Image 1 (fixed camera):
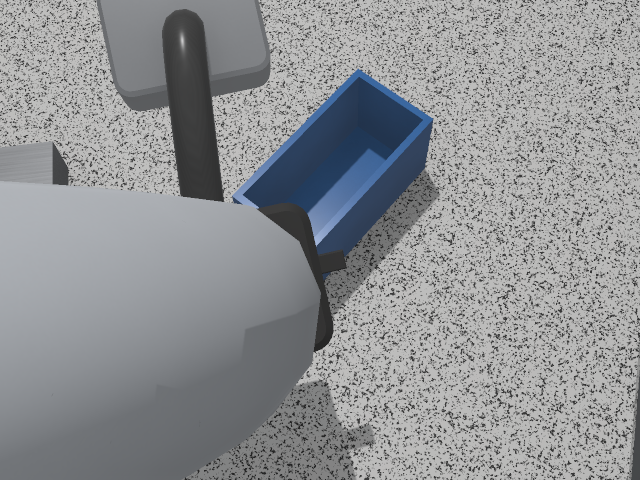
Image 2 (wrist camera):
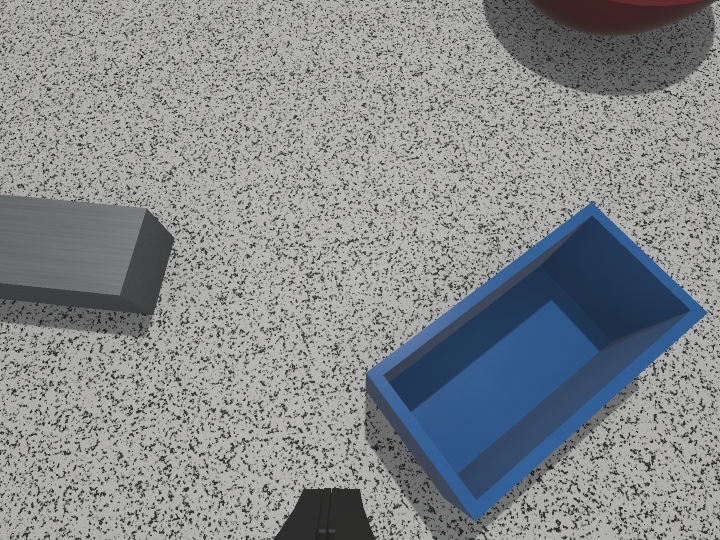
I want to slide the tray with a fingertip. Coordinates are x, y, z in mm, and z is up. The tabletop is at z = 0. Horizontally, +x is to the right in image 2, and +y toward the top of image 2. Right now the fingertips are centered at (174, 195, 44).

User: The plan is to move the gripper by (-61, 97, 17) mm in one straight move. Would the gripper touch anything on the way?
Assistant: No.

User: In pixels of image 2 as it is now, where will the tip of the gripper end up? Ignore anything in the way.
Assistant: (167, 211)

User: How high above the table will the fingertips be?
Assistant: 60 mm
